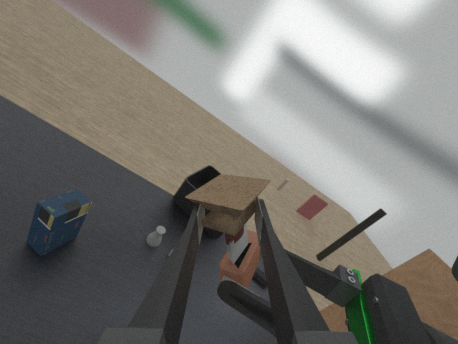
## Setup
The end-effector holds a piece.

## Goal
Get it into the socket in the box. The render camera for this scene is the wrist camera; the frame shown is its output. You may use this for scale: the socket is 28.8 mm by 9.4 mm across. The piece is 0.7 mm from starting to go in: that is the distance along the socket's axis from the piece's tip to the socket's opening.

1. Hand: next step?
Swing the piece's back end 7.2 degrees right and 2.2 degrees toward the camera, pivoting on its tip. Roll it 6.1 degrees counterclockwise, as seen from its back end. Move the piece 0.0021 m right. Then guide it straight in.
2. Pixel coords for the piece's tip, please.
(237, 252)
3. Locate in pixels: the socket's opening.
(240, 252)
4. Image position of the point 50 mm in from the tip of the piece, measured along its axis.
(230, 194)
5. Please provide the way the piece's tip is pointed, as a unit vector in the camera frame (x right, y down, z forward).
[0.11, 0.93, 0.34]
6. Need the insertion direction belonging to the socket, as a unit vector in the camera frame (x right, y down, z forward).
[-0.01, 0.92, 0.39]
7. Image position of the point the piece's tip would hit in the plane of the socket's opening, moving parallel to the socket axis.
(237, 253)
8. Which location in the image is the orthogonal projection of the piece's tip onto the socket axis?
(240, 251)
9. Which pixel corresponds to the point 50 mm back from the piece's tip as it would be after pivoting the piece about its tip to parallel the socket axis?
(239, 195)
